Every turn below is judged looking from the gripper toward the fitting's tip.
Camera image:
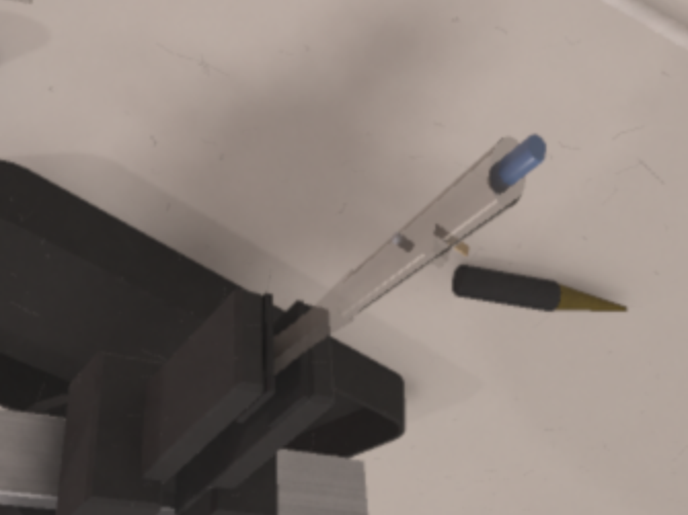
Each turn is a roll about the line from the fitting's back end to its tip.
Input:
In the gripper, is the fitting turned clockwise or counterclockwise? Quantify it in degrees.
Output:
21 deg counterclockwise
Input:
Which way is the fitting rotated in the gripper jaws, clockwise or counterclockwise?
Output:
counterclockwise
